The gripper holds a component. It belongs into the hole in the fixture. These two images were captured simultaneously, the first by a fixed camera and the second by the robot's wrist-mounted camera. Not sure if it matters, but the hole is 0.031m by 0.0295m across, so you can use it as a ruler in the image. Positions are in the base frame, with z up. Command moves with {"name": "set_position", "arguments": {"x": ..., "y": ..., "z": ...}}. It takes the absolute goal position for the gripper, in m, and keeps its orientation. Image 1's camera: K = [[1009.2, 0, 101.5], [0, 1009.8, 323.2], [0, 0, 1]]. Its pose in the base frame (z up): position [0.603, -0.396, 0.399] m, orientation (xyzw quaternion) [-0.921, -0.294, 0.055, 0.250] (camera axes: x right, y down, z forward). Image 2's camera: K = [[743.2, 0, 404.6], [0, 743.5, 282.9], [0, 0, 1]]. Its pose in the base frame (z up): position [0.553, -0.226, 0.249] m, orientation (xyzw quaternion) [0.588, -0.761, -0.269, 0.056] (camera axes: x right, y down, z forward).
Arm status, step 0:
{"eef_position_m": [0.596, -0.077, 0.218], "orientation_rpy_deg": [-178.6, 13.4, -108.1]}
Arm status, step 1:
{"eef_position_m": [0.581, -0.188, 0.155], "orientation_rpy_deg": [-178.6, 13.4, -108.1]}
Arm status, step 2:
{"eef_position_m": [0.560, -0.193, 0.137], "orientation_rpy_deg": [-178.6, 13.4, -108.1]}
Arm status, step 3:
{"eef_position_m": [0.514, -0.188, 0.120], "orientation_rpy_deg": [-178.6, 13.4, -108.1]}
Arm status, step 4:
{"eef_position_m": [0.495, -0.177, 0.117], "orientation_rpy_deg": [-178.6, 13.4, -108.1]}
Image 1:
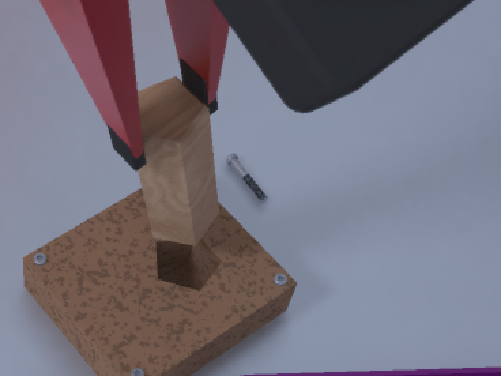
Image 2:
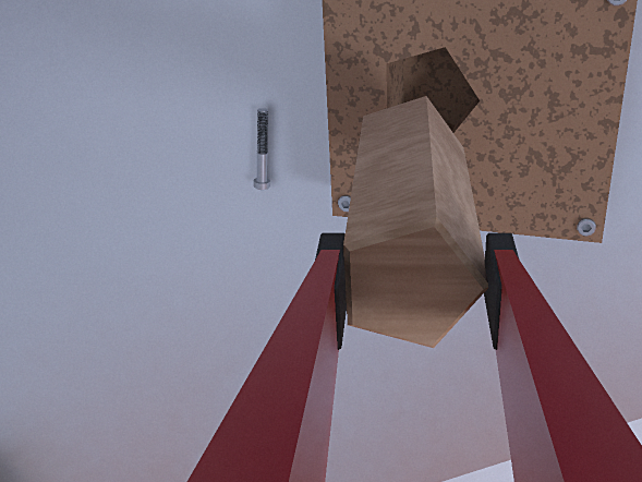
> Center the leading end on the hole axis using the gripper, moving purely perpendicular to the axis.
{"name": "set_position", "arguments": {"x": 0.502, "y": -0.180, "z": 0.117}}
